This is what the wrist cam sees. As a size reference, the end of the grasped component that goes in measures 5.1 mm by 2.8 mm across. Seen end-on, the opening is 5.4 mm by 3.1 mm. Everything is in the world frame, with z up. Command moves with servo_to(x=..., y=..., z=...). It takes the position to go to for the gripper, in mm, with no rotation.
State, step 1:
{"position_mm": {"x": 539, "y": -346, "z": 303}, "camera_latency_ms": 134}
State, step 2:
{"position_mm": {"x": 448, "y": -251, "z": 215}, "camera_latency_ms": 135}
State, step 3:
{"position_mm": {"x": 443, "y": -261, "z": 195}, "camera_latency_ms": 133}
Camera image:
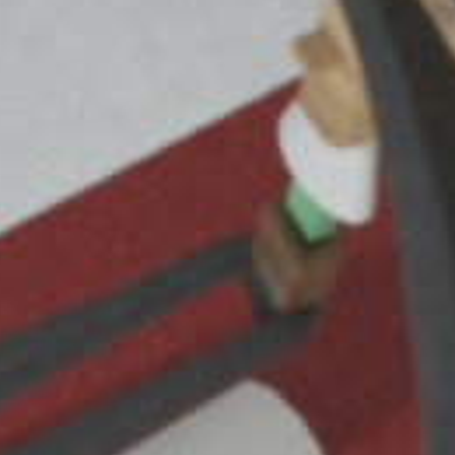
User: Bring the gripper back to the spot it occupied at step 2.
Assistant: servo_to(x=448, y=-251, z=215)
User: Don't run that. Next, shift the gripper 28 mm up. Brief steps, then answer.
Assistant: Now at {"x": 443, "y": -261, "z": 195}
Move by {"x": 0, "y": 0, "z": 28}
x: 443 + 0 = 443
y: -261 + 0 = -261
z: 195 + 28 = 223
So: servo_to(x=443, y=-261, z=223)
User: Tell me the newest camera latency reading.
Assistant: 133 ms
